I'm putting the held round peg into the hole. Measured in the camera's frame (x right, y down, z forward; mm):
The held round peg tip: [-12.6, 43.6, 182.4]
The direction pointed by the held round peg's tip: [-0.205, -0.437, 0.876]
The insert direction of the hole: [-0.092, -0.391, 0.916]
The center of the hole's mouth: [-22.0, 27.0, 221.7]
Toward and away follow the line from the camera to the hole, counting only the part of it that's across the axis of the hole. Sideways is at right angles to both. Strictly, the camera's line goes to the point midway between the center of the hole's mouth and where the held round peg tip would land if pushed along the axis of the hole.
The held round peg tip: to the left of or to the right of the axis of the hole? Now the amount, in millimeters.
right, 5 mm
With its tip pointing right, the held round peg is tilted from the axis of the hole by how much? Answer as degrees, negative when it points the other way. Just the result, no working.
-7
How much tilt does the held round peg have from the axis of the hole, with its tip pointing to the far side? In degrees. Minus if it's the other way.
-3
